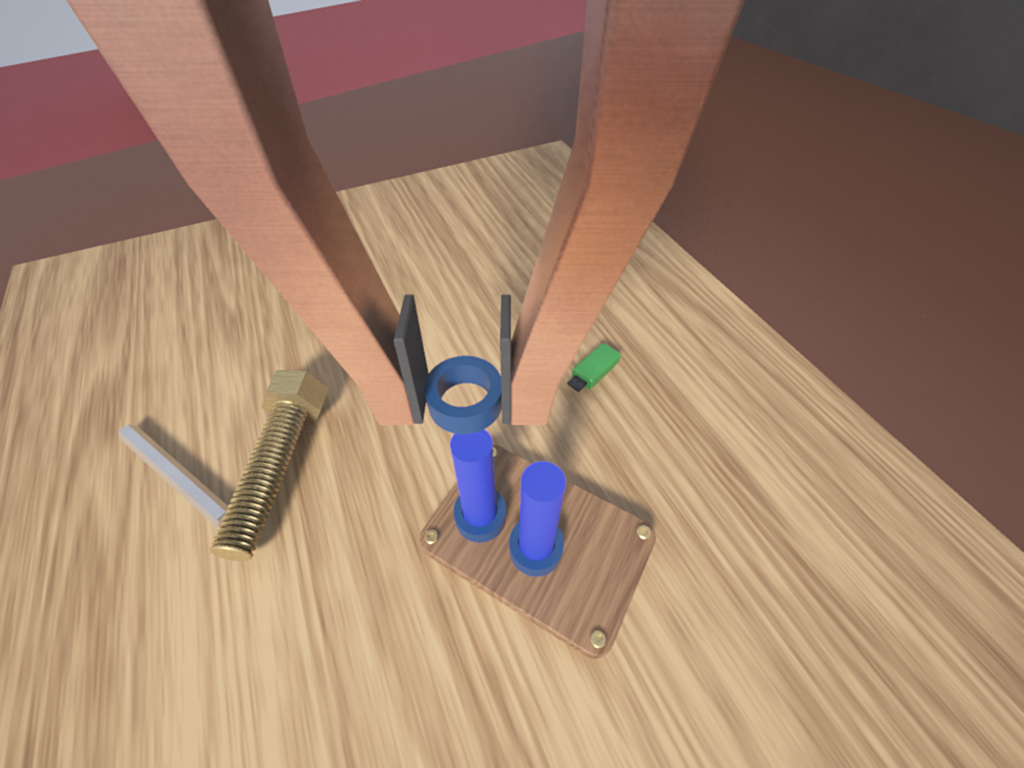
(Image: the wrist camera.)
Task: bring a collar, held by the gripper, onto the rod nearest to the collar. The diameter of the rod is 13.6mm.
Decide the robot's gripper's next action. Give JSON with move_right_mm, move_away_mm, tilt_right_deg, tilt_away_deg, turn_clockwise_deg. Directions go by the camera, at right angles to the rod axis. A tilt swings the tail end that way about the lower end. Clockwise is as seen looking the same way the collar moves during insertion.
{"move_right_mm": 0.1, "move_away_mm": -0.3, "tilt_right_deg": 0, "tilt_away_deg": 0, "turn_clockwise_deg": 0}
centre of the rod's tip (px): (471, 443)
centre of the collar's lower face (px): (465, 403)
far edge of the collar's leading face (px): (461, 374)
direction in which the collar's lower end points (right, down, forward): [0.00, 0.61, 0.79]
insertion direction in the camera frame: [0.00, 0.62, 0.79]
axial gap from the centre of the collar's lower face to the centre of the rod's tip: 21.7 mm
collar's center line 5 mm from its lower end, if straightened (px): (464, 392)
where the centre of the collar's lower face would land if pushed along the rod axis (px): (470, 442)
